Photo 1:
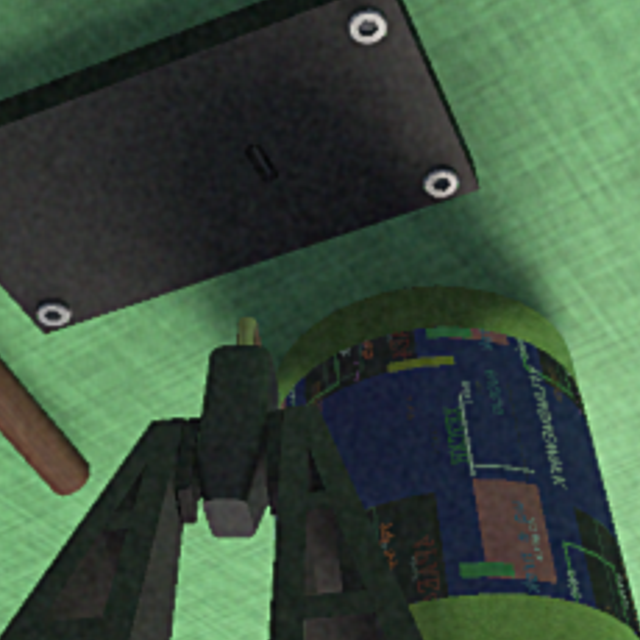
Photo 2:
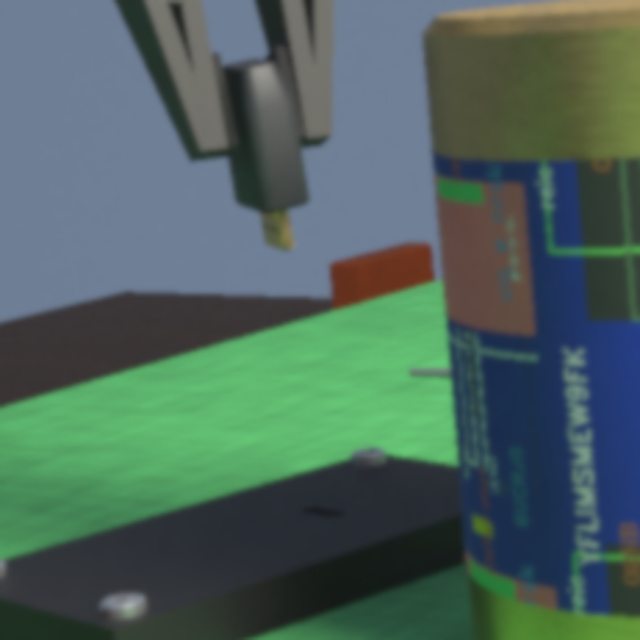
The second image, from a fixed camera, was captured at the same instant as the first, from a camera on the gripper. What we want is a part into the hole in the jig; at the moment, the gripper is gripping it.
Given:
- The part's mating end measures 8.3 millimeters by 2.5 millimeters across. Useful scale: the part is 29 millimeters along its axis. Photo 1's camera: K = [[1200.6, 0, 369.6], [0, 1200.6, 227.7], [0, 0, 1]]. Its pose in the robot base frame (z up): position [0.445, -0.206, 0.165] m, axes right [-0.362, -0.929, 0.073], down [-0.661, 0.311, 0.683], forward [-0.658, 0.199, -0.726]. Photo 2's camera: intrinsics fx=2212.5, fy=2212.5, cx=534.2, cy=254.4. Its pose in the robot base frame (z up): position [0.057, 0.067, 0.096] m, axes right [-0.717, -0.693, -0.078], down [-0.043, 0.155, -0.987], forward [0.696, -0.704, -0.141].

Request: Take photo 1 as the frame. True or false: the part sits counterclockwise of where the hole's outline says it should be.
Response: False.

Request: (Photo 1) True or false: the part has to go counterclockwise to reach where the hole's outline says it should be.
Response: True.

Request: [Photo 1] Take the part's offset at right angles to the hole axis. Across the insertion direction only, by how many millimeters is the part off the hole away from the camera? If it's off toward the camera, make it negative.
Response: -4.3 mm

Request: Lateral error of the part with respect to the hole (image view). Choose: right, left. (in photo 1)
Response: Left

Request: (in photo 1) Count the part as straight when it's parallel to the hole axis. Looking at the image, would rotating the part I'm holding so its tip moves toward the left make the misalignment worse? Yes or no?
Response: No

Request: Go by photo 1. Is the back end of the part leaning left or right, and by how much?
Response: Left, 5°

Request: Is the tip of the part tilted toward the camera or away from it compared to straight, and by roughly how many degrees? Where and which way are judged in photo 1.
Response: Toward the camera, 4°
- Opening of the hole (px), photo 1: x=261, y=163
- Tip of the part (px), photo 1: x=250, y=333
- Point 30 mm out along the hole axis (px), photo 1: x=262, y=290
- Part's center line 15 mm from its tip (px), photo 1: x=240, y=423
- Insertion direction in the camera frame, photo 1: [-0.07, -0.68, 0.73]
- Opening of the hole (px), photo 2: x=323, y=512
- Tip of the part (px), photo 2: x=280, y=246
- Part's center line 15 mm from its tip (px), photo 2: x=264, y=154
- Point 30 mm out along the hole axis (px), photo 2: x=306, y=327
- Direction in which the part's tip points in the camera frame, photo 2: [0.14, 0.96, 0.24]
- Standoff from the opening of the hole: 42.7 mm
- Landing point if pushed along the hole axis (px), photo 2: x=305, y=508
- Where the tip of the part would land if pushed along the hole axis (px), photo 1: x=250, y=143
